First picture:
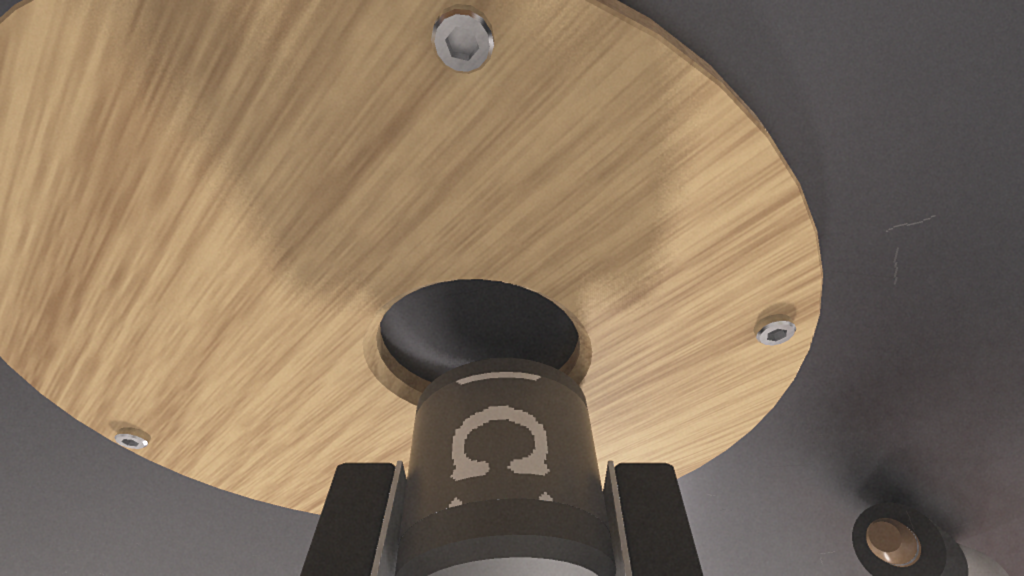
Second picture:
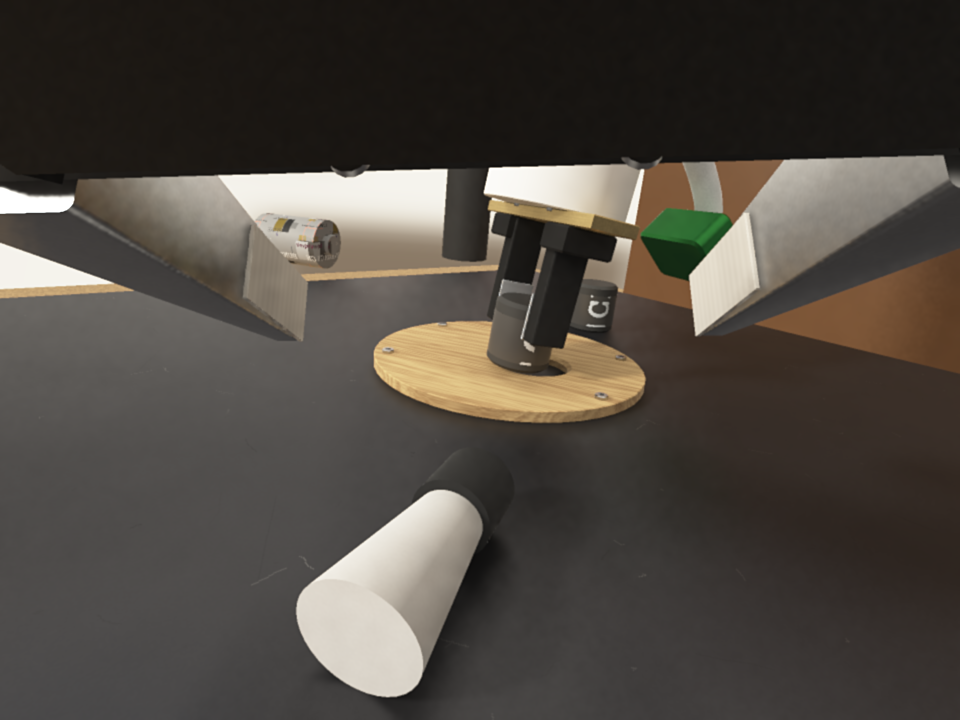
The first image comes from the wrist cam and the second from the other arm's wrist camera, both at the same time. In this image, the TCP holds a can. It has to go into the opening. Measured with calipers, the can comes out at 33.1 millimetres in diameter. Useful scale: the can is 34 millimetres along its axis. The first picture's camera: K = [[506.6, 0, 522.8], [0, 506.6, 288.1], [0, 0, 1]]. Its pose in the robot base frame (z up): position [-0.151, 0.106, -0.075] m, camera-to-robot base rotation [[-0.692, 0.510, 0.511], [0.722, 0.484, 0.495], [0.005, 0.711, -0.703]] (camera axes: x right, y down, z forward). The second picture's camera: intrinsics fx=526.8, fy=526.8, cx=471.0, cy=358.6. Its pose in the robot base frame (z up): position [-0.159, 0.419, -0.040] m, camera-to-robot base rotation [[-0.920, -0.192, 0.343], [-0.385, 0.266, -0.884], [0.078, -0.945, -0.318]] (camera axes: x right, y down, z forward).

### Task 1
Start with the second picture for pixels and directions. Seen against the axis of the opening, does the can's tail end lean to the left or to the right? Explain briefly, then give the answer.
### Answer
Leading end at (516, 362)
30 mm back along its center line: (528, 308)
If it were straight, that would be at (522, 307)
The difference has a component of 5.6 px to the right
At about 1.97 px/mm, that's 5.6 / 1.97 = 2.8 mm
Its tail end leans asin(2.8 / 30) = 5° that way, so its leading end points to the left
Answer: Right
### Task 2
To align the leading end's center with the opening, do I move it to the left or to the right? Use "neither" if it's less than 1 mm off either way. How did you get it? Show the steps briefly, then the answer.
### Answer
Leading end at (516, 362), opening at (533, 363)
Gap along the axis ≈ 2.2 mm
Pushed straight in, it lands at (516, 366)
Its miss has a component of 16.8 px to the left
Scale that way ≈ 1.87 px/mm
Offset = 16.8 / 1.87 = 9.0 mm
Answer: Right
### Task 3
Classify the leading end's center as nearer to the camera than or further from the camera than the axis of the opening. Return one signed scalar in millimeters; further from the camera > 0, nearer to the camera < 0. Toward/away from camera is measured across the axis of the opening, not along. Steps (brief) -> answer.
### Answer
The second picture: leading end at (516, 362), opening at (533, 363)
The first picture: leading end at (502, 406), opening at (478, 359)
Let g be the gap along the axis, d the offset away from the second picture's camera, and s the offset to the right in the second picture
s ≈ -9.0 mm
In the second picture it looks -0.9 mm out along the axis: 0.95 g + 0.31 d + 0.01 s = -0.9
In the first picture it looks 5.3 mm across the axis (right is positive): -0.92 d + 0.39 s = 5.3
Solving: g = 2.3 mm, d = -9.6 mm
Answer: -9.6
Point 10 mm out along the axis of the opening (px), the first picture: (475, 407)
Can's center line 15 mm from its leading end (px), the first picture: (504, 477)
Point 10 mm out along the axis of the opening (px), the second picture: (535, 345)
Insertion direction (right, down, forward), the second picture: [-0.08, 0.94, 0.32]
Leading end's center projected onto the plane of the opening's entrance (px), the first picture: (502, 397)
